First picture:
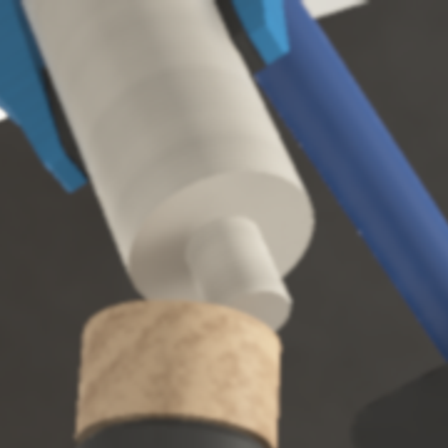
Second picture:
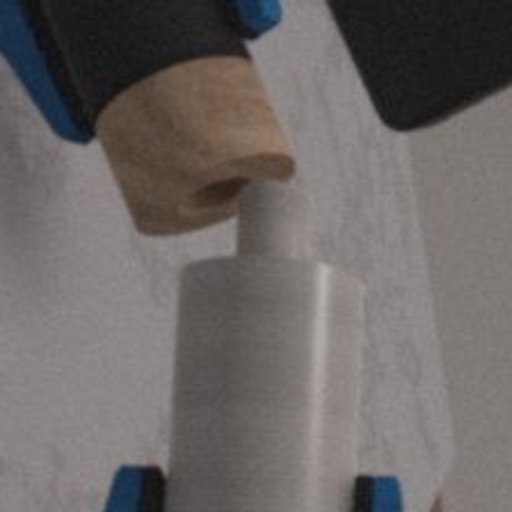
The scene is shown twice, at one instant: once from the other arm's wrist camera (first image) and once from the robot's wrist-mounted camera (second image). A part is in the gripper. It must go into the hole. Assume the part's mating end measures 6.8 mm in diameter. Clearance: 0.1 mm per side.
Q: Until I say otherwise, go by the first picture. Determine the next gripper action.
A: Tilt the part's back end 21° right and 15° toward the camera, pivoting on its tip. Shift the part 5.9 mm left. Then guide it straight in.
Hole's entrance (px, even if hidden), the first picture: [182, 342]
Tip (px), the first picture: [253, 317]
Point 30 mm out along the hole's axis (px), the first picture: [200, 30]
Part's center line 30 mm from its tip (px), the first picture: [149, 77]
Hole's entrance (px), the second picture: [216, 196]
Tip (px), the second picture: [276, 193]
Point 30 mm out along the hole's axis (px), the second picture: [339, 490]
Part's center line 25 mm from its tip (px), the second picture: [262, 463]
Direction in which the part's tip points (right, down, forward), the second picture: [0.04, -1.00, 0.08]
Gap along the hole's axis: 2.8 mm
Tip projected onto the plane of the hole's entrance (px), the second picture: [264, 165]
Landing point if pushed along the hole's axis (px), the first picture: [252, 348]
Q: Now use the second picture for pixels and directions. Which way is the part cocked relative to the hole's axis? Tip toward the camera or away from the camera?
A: Away
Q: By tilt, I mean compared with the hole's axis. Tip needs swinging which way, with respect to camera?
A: Toward the camera.
